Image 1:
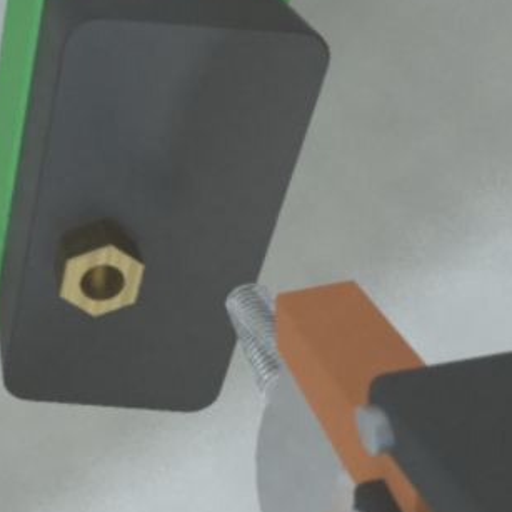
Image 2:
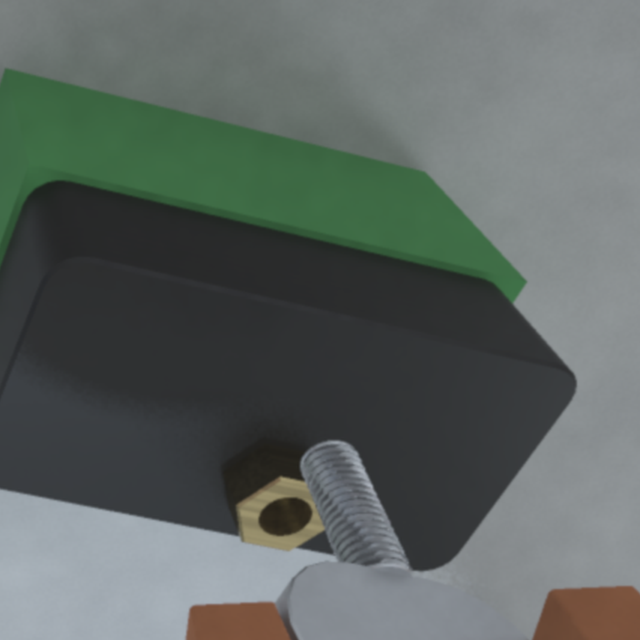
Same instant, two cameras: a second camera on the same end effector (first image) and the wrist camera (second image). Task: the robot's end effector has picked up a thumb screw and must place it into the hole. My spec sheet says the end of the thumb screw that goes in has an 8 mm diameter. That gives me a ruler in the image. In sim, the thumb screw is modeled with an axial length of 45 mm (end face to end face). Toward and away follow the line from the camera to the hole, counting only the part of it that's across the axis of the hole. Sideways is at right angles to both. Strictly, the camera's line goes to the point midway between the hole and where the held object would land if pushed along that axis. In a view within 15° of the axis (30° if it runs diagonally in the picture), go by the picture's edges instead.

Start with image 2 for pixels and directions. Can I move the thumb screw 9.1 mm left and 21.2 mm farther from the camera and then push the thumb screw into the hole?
No. Swing the thumb screw's back end 2.5 degrees right, pivoting on its tip. Then make that move, and guide it straight in.
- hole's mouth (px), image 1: [102, 283]
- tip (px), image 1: [249, 300]
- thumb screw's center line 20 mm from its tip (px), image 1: [284, 380]
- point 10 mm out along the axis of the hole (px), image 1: [112, 316]
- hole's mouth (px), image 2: [285, 516]
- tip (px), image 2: [328, 460]
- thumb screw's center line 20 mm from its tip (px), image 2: [375, 569]
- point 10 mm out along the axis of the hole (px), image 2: [304, 562]
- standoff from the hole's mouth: 13.0 mm
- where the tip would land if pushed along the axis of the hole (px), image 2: [299, 403]
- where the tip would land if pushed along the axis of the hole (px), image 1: [227, 257]
